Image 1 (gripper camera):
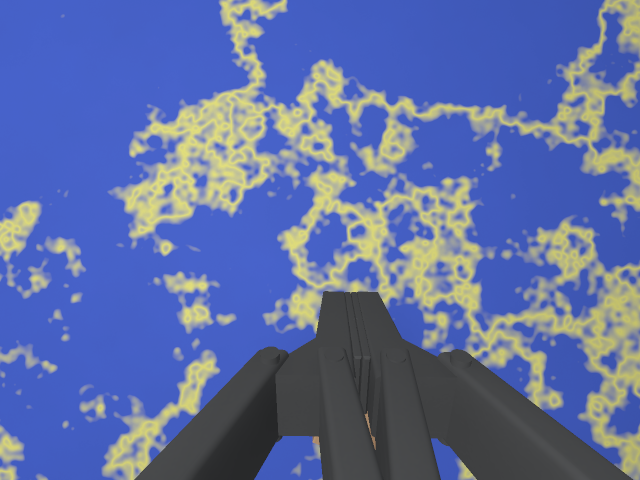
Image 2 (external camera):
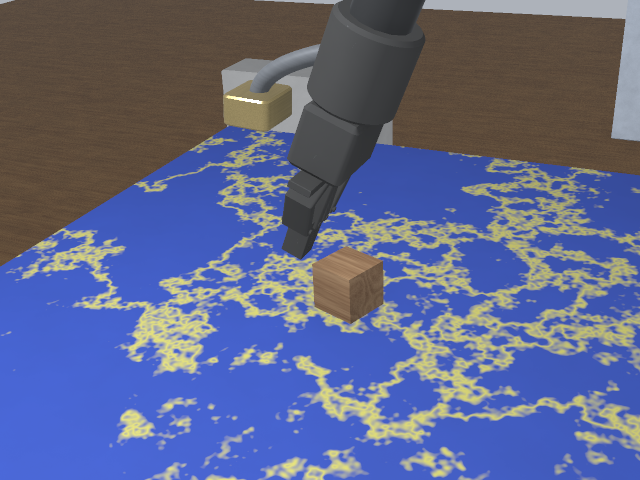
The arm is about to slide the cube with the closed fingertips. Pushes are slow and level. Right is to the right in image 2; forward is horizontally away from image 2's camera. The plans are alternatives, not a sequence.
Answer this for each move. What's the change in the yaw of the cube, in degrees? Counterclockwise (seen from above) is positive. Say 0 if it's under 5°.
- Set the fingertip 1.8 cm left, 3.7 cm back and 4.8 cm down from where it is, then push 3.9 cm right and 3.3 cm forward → -29
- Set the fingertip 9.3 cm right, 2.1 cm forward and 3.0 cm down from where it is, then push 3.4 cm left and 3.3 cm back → -38
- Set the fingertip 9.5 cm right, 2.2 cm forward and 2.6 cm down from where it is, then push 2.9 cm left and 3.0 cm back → -25
